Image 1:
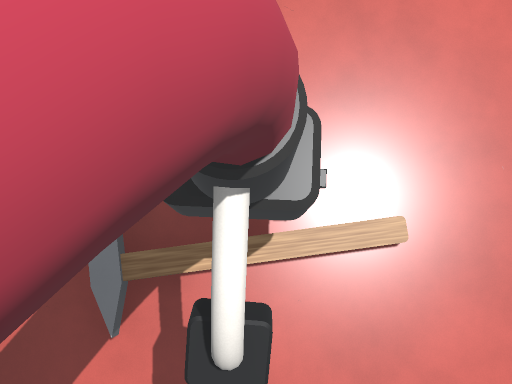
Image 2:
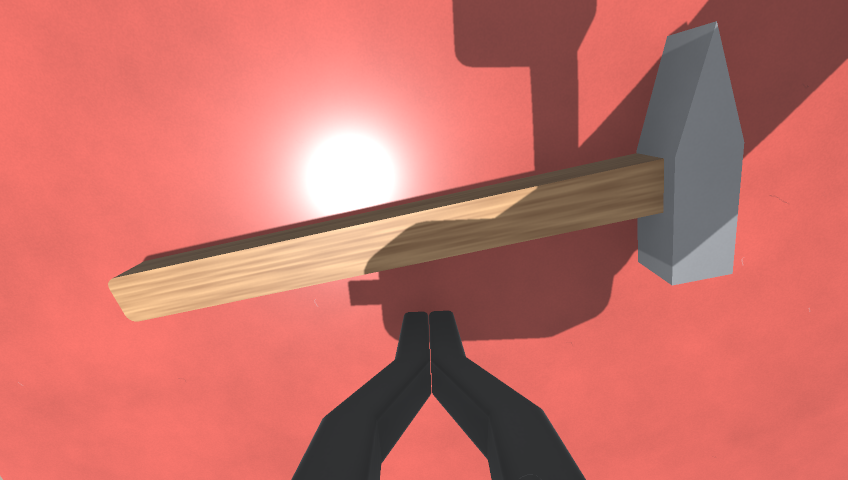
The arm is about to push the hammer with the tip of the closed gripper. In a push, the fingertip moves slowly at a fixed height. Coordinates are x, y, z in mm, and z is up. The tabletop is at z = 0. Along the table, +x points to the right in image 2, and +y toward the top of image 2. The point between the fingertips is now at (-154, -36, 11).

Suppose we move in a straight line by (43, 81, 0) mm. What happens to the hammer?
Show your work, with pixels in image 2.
The push goes from (429, 330) to (562, 121).
In image 2, it goes mostly up.
The center of mass is at (639, 192).
The push's line passes left of the center of mass.
Pushing up, left of the center of mass, turns it clockwise.
Answer: It slides, and turns clockwise by about 50° (seen from above).
